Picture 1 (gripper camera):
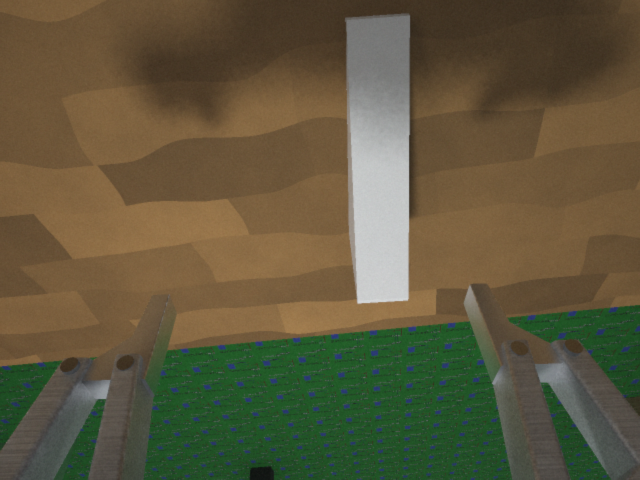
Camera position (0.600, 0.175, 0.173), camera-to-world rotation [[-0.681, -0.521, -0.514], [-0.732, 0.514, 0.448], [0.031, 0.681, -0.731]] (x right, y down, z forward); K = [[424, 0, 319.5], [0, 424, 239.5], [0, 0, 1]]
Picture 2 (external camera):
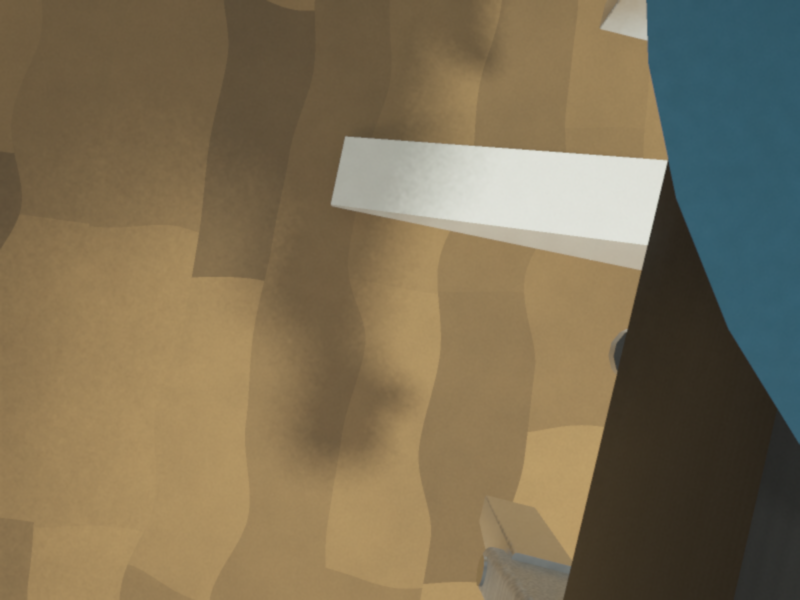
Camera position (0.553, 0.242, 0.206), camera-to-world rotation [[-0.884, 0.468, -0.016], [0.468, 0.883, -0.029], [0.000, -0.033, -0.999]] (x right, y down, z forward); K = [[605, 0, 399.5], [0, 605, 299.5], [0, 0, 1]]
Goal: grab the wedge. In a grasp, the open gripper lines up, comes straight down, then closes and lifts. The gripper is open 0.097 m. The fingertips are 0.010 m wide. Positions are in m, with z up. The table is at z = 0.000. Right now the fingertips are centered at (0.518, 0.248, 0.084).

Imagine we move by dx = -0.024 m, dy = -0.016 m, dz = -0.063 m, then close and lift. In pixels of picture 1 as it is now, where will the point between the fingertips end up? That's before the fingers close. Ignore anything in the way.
(377, 199)

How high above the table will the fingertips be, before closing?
0.022 m

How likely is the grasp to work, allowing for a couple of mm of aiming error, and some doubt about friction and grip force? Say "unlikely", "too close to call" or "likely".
likely
